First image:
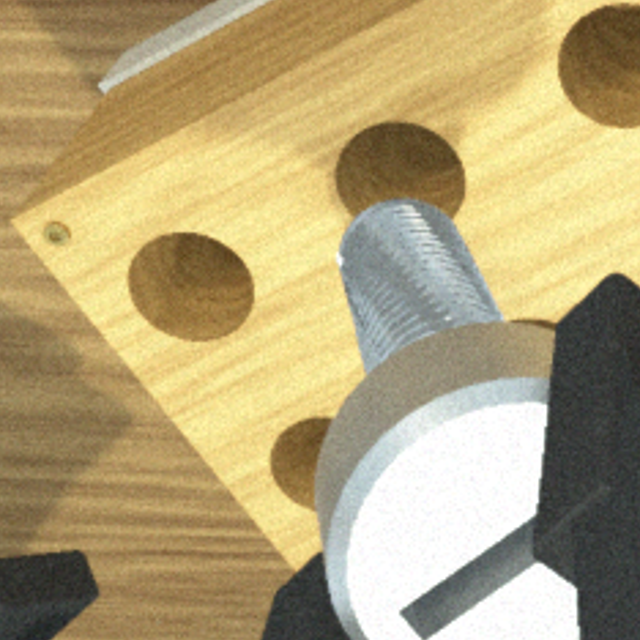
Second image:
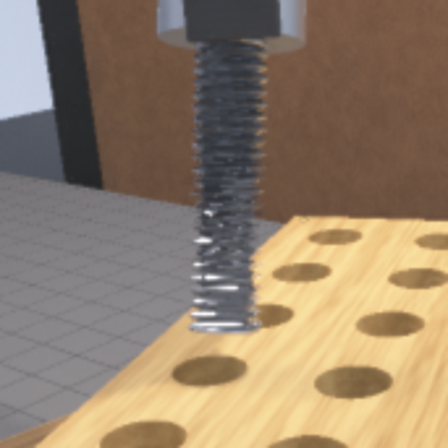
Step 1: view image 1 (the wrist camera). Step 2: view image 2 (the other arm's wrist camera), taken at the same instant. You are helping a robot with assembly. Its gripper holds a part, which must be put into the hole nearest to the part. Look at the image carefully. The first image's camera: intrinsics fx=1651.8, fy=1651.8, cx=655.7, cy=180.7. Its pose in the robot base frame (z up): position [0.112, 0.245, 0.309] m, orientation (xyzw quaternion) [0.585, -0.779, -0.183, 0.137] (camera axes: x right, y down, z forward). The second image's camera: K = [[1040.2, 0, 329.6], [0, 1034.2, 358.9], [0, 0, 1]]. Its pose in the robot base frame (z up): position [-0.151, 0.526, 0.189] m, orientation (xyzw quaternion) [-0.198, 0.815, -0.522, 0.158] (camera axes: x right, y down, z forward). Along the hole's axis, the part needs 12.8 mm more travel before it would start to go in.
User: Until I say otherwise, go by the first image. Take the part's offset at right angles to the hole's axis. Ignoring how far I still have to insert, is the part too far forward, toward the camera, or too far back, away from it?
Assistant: It's too far back.
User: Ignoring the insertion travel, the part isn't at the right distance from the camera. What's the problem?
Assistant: It's too far from the camera.
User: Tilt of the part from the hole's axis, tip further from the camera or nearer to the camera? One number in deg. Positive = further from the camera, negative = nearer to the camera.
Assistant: 13
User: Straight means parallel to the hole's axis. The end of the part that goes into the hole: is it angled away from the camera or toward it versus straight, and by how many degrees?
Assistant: Away from the camera, 13°
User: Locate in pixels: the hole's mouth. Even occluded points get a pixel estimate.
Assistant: (400, 181)
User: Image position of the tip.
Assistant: (401, 255)
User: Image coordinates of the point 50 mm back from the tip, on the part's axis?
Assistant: (450, 385)
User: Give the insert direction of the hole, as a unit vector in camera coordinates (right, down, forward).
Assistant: [0.00, -0.45, 0.90]
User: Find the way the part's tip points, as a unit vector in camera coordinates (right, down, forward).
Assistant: [-0.27, -0.29, 0.92]
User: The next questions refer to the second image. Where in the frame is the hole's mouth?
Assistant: (209, 370)
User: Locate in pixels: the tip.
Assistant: (224, 331)
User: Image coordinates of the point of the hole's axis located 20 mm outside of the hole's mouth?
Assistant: (202, 302)
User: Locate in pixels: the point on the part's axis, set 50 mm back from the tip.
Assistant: (229, 142)
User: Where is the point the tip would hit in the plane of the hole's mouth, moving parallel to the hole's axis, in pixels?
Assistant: (228, 374)
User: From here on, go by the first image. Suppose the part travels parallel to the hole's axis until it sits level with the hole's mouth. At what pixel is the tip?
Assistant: (412, 217)
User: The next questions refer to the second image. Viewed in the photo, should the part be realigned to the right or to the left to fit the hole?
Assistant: Left
